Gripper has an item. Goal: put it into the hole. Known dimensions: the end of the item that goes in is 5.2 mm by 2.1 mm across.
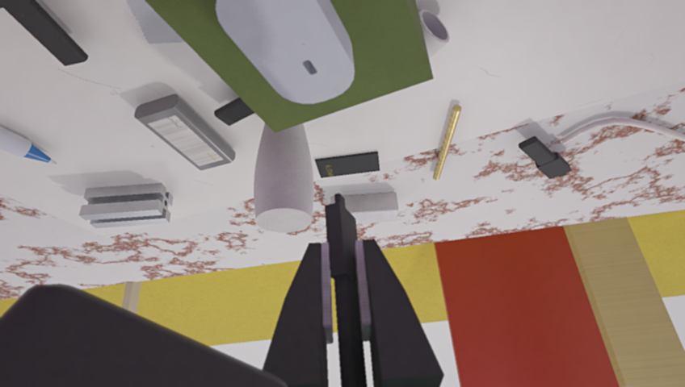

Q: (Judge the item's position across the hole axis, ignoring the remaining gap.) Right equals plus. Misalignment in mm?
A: 6.6 mm
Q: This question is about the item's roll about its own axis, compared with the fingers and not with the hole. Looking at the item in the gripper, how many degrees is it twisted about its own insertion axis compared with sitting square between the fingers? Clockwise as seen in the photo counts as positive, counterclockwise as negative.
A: -20°
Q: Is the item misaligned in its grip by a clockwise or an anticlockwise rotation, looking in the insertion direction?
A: Anticlockwise
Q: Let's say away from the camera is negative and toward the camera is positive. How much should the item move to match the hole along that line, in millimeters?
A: +36.6 mm
